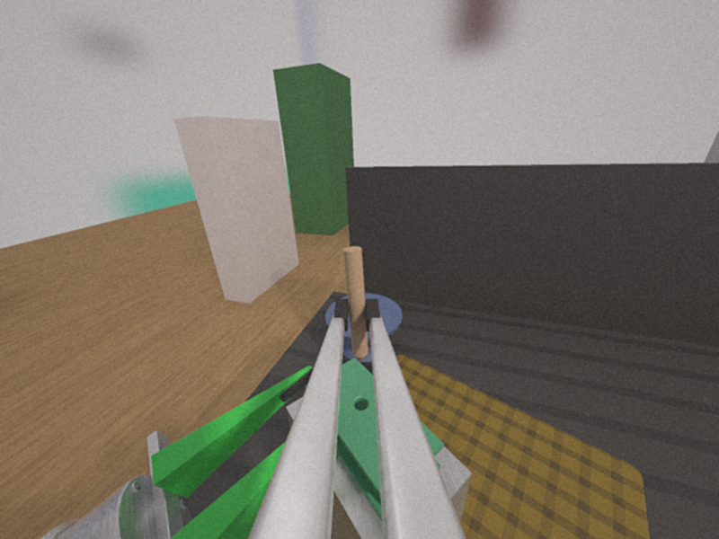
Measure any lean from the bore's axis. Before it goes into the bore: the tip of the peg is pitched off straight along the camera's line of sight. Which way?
Toward the lens
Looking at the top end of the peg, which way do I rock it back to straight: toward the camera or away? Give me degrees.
Toward the camera, 5°
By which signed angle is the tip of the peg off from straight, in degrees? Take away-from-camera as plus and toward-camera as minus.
-5°
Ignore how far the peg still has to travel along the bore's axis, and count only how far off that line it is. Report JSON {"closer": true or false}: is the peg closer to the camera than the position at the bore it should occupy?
{"closer": true}
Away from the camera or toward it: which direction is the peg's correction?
Away from the camera.
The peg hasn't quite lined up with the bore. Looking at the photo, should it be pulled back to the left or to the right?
It should be pulled back to the left.
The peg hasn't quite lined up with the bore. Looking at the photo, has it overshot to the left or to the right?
It has overshot to the right.
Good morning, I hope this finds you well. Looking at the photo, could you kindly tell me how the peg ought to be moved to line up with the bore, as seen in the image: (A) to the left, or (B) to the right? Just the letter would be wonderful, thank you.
A
